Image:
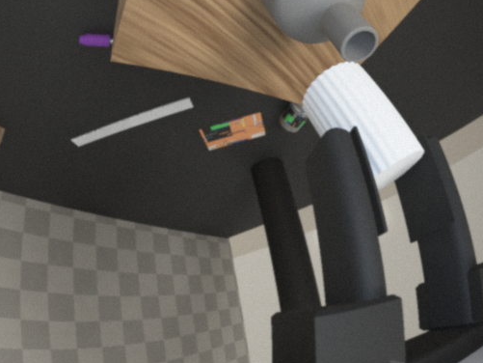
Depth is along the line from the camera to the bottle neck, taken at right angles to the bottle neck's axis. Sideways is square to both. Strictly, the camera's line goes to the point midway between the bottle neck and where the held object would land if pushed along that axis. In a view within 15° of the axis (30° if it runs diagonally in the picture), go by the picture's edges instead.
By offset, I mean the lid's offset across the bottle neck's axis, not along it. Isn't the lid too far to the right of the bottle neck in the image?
No
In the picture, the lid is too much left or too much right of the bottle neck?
Too much left
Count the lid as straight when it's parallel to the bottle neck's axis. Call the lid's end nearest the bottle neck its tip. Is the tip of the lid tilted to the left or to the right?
The tip is tilted to the left.
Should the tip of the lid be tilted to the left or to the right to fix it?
The tip should be tilted to the right.
